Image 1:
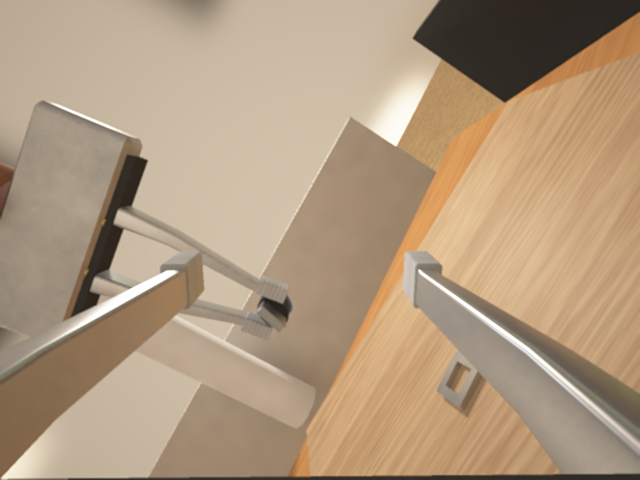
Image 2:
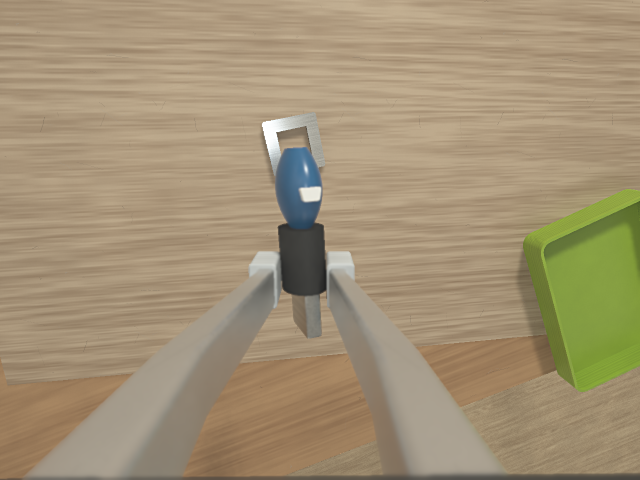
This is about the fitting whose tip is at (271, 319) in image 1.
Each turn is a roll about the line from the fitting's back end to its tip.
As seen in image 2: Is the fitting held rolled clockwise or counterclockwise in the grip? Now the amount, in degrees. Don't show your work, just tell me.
Counterclockwise, 19.6 degrees

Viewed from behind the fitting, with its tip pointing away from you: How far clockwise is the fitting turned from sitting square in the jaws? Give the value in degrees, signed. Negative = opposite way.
-19.6

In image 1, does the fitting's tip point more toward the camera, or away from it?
Toward

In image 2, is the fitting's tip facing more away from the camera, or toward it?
Away
